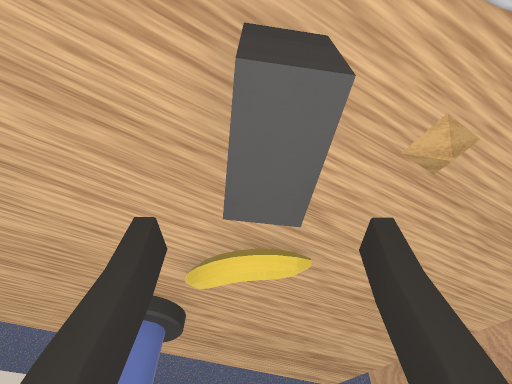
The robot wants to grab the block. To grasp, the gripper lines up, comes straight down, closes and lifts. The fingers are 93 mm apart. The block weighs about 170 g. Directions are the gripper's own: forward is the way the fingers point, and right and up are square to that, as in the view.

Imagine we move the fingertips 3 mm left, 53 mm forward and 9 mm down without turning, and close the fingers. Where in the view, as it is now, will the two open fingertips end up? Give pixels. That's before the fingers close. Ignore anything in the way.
[184, 178] and [333, 178]

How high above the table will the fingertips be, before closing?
19 mm

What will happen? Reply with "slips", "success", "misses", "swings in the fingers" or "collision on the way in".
success
